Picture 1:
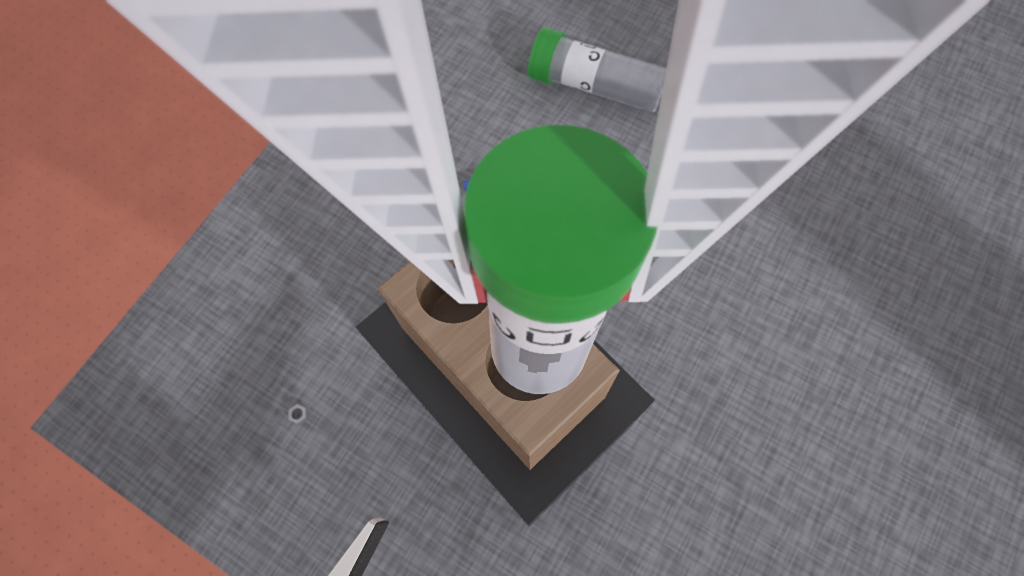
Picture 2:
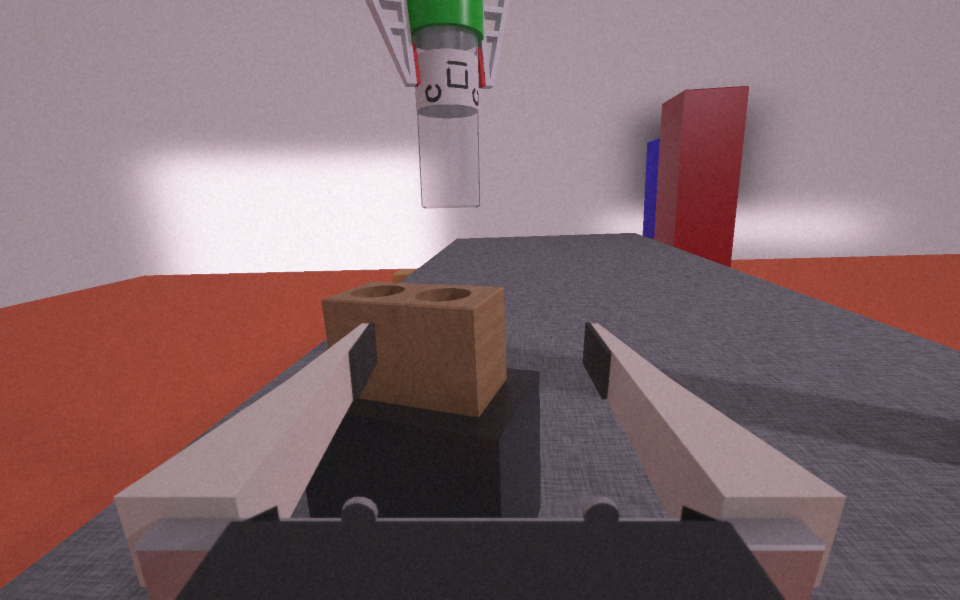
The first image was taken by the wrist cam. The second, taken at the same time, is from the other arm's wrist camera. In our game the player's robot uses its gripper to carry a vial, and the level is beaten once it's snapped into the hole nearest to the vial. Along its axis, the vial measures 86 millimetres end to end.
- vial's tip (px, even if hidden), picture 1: (539, 347)
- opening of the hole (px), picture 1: (525, 360)
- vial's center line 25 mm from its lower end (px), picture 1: (543, 320)
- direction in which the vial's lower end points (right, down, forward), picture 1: [-0.01, 0.37, 0.93]
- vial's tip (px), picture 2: (451, 208)
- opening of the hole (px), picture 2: (443, 294)
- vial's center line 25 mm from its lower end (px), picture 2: (449, 152)
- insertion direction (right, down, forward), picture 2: [0.04, 0.97, 0.24]
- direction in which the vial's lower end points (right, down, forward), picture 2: [0.02, 0.98, 0.21]
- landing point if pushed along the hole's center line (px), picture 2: (456, 295)
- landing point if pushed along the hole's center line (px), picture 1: (537, 379)

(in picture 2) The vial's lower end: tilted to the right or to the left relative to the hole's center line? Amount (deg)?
1.4° left

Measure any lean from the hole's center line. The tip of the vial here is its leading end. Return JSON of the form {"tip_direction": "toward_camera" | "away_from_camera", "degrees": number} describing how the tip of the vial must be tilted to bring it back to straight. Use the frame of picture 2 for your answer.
{"tip_direction": "away_from_camera", "degrees": 2.0}

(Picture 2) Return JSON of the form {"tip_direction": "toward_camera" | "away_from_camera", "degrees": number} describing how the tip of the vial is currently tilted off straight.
{"tip_direction": "toward_camera", "degrees": 2.0}

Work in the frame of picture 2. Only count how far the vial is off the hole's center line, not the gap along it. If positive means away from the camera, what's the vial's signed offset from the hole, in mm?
-4.6 mm

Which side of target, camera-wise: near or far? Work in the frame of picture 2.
Near.
